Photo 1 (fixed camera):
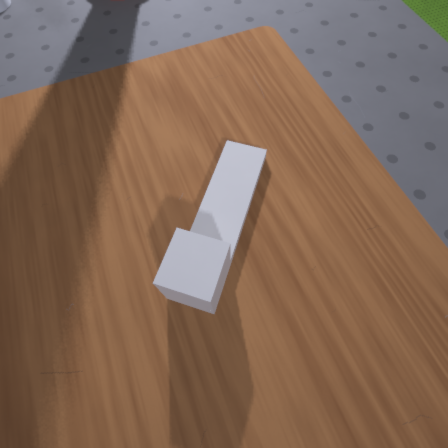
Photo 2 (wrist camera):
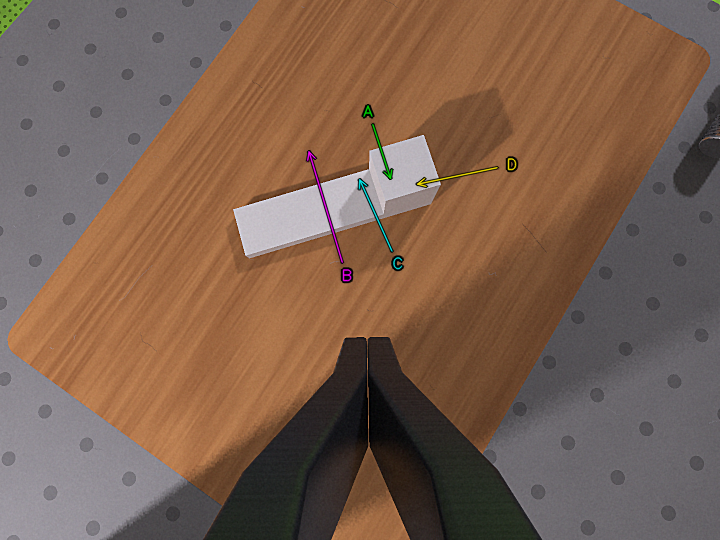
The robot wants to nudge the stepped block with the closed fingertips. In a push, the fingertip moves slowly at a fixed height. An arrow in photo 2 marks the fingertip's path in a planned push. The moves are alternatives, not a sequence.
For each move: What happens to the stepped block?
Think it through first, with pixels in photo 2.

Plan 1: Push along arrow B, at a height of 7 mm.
Center of mass: (362, 194)
Path: (342, 262) to (309, 151)
Looking along the push, its line passes 25 mm left of the center of mass.
Pushing on the left turns it clockwise.
Answer: It slides, and turns clockwise by about 55° (seen from above).

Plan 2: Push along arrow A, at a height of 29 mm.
Center of mass: (362, 194)
Path: (372, 124) to (390, 178)
Looking along the push, its line passes 18 mm left of the center of mass.
Pushing on the left turns it clockwise.
Answer: It slides, and turns clockwise by about 30° (seen from above).
